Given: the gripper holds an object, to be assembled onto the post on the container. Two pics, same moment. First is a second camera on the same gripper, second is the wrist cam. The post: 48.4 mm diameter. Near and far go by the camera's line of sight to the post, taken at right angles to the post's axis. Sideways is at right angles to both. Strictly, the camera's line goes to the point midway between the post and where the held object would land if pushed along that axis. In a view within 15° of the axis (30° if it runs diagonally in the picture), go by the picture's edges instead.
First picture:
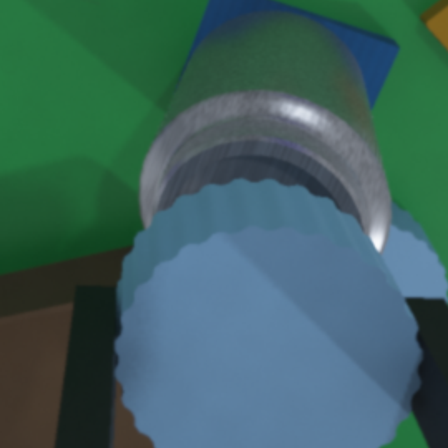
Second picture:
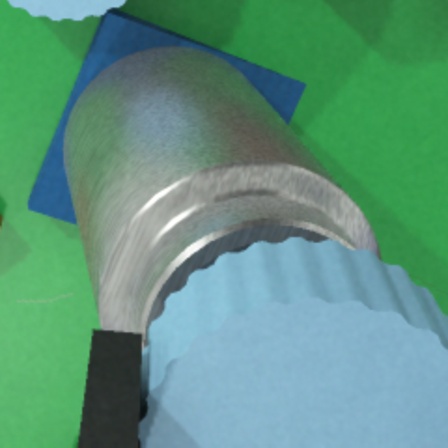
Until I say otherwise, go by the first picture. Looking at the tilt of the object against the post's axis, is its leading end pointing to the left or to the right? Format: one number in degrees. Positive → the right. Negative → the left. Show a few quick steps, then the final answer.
Leading end at (251, 303)
10 mm back along its center line: (258, 332)
If it were straight, that would be at (248, 332)
The difference has a component of 10.0 px to the right
At about 5.41 px/mm, that's 10.0 / 5.41 = 1.8 mm
Its tail end leans asin(1.8 / 10) = 10° that way, so its leading end points to the left
Answer: -10
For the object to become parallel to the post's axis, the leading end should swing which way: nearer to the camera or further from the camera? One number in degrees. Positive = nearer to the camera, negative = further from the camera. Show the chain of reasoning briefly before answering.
Leading end at (251, 303)
10 mm back along its center line: (258, 332)
If it were straight, that would be at (248, 332)
The difference has a component of 0.5 px nearer to the camera
At about 4.59 px/mm, that's 0.5 / 4.59 = 0.1 mm
Its tail end leans asin(0.1 / 10) = 1° that way, so its leading end points further from the camera
Answer: 1
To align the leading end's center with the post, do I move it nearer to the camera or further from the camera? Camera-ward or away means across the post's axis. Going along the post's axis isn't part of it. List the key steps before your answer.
The first picture: leading end at (251, 303), post at (256, 236)
The second picture: leading end at (299, 385), post at (264, 337)
Let g be the gap along the axis, d the offset away from the first picture's camera, and s the offset to the right in the first picture
s ≈ 0.4 mm
In the first picture it looks 13.1 mm out along the axis: 0.47 g + 0.88 d = 13.1
In the second picture it looks 9.5 mm out along the axis: 0.58 g - 0.69 d - 0.44 s = 9.5
Solving: g = 21.0 mm, d = 3.7 mm
Answer: nearer
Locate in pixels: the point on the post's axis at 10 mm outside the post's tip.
(253, 259)
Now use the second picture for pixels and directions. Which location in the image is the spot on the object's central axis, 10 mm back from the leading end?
(307, 423)
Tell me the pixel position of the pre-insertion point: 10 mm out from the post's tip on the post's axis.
(279, 367)
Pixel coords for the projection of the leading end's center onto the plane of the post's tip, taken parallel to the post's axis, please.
(264, 319)
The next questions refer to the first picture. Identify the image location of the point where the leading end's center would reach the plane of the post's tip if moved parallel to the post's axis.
(256, 251)
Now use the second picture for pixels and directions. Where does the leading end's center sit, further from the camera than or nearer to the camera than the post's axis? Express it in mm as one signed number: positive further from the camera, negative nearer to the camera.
-3.3
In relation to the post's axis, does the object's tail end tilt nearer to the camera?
yes
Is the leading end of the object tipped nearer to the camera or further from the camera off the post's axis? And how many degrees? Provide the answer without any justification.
5 degrees further
